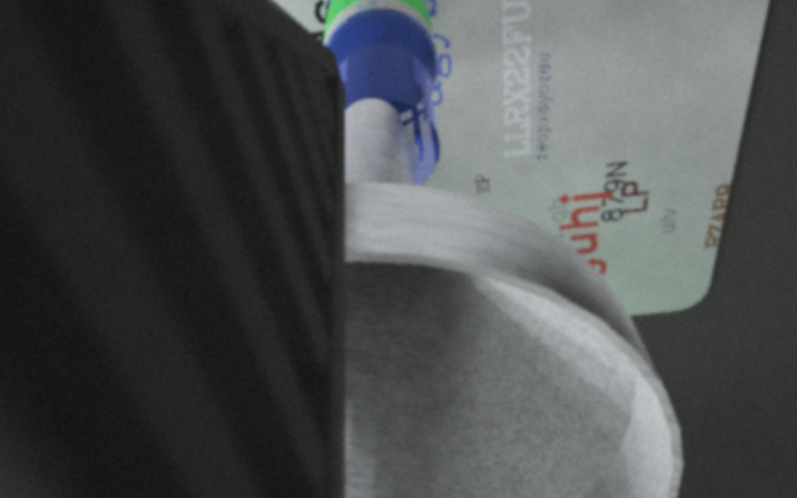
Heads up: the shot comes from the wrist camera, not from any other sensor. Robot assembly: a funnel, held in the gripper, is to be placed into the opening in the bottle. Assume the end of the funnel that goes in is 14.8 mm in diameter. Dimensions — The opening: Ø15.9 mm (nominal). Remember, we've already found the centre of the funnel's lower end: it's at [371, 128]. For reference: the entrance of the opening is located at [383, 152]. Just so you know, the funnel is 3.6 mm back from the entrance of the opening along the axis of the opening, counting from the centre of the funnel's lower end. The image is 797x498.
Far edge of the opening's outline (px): [384, 186]
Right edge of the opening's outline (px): [423, 151]
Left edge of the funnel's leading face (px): [339, 129]
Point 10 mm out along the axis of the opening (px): [384, 179]
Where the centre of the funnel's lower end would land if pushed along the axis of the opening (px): [371, 119]
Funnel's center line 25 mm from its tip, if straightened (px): [372, 201]
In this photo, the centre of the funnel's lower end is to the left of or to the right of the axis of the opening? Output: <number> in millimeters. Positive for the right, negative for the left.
-2.2
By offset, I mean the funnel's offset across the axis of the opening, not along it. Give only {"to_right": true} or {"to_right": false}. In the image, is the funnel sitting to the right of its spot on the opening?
{"to_right": false}
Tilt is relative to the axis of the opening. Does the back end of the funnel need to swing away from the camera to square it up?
Yes
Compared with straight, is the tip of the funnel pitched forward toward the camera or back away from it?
The tip is pitched back away from the camera.
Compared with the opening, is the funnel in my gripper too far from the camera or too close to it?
It's too close to the camera.
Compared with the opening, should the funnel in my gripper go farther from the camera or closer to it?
It should go farther from the camera.
